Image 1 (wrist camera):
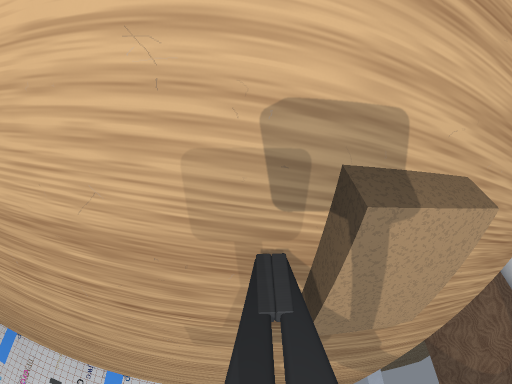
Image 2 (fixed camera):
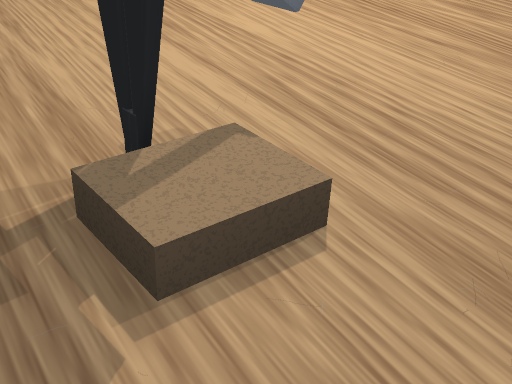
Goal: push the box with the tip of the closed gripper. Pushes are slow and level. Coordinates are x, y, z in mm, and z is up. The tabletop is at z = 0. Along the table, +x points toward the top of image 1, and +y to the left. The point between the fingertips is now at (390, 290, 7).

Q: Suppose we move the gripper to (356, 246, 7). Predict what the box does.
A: It slides, and turns counterclockwise by about 25° (seen from above).
